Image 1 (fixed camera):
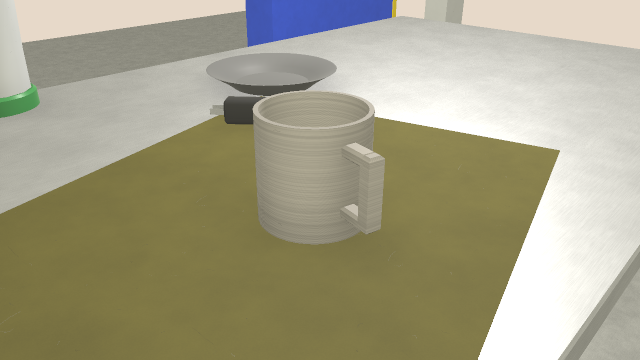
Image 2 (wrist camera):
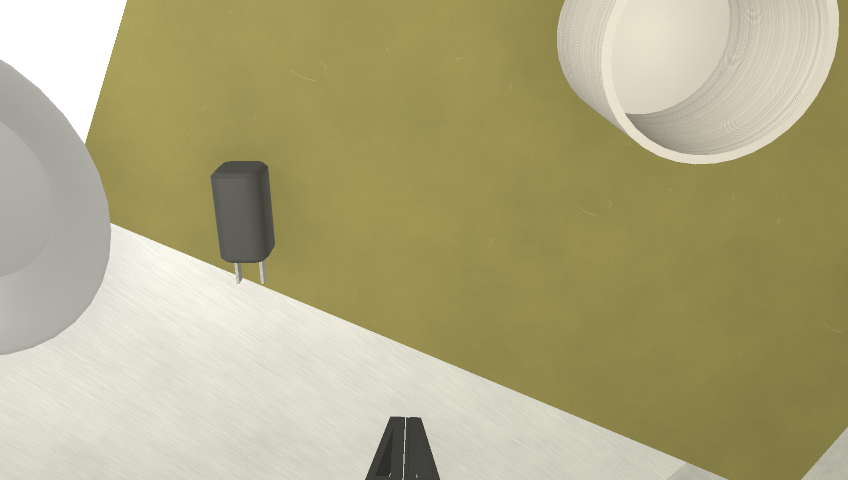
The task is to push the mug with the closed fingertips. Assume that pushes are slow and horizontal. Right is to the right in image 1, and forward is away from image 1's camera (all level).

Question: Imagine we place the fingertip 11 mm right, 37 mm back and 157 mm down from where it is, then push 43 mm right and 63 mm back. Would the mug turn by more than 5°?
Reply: No.
